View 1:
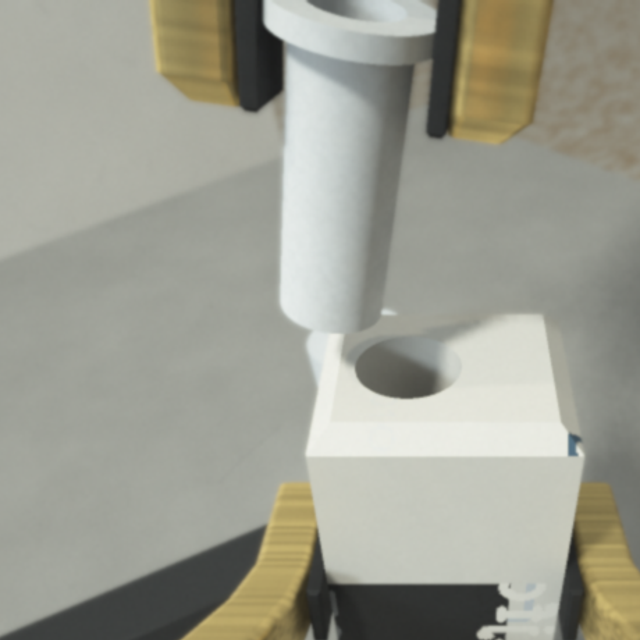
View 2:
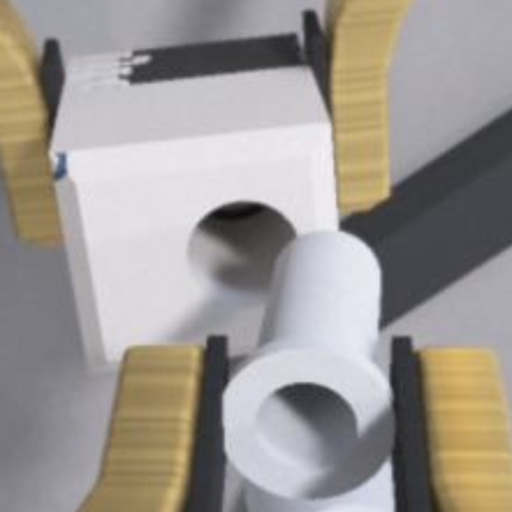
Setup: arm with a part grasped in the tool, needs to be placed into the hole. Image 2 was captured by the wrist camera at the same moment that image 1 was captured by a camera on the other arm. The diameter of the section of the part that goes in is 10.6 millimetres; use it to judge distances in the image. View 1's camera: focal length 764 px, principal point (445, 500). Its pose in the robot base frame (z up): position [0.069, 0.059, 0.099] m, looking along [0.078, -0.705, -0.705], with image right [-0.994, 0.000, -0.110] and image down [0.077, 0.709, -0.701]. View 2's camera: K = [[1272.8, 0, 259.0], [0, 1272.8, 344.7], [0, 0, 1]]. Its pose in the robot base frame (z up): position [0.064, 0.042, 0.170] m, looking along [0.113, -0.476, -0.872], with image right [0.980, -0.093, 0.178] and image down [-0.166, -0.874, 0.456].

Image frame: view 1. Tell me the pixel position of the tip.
(331, 304)
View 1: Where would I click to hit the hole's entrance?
(408, 366)
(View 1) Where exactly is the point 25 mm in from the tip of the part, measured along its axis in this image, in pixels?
(353, 39)
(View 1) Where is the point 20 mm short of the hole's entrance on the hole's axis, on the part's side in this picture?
(401, 187)
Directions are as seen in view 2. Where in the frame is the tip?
(326, 278)
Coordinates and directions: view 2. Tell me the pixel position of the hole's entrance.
(243, 253)
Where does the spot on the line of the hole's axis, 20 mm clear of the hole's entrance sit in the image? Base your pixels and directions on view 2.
(256, 344)
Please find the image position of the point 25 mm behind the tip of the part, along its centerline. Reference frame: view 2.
(308, 410)
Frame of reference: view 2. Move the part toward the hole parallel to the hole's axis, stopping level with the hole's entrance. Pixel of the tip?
(318, 248)
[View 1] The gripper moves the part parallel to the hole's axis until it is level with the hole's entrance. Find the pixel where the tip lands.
(338, 364)
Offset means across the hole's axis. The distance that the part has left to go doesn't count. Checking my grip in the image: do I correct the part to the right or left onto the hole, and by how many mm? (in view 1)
Right, 7.7 mm
